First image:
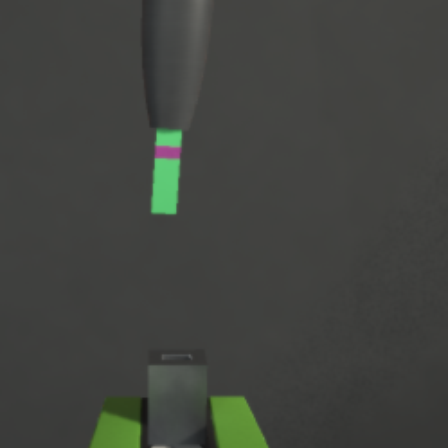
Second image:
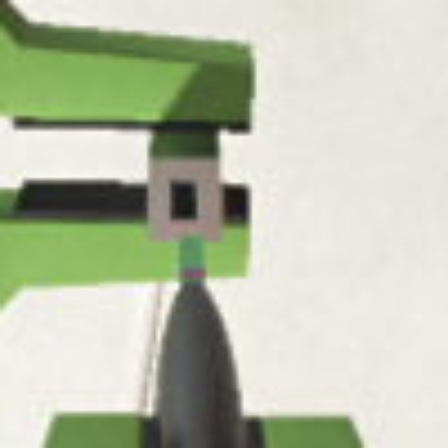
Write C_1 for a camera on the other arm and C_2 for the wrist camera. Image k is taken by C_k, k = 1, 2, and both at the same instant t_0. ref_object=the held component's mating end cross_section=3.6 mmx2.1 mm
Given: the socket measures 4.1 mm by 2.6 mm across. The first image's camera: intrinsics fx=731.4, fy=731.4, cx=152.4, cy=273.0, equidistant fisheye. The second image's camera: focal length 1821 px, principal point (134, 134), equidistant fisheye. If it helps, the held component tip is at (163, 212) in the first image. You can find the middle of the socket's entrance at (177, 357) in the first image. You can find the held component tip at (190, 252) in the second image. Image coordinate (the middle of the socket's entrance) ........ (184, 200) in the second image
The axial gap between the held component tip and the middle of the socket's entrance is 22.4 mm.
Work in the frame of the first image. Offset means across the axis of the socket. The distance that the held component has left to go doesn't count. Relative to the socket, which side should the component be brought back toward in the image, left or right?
Right
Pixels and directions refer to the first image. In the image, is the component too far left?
Yes
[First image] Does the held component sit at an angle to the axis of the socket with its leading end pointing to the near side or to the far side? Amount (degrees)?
near side, 0.2 deg
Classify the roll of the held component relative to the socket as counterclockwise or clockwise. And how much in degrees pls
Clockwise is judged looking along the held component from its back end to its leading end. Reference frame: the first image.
Hard to tell from this view: somewhere between 17.0 deg clockwise and 13.0 deg counterclockwise. I'd look again from closer, or from another side.
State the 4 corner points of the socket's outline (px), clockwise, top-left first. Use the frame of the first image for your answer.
(163, 354), (189, 354), (190, 359), (163, 359)
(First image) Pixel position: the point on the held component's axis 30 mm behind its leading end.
(177, 9)
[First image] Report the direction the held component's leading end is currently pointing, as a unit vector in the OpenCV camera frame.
[-0.07, 0.97, 0.21]
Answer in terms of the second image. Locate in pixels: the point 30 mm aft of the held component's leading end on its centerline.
(197, 408)
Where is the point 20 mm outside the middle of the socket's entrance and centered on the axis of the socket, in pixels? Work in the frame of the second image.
(188, 266)
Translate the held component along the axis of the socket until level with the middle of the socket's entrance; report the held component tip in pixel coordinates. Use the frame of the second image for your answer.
(186, 180)
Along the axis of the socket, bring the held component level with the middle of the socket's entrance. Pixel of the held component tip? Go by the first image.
(163, 356)
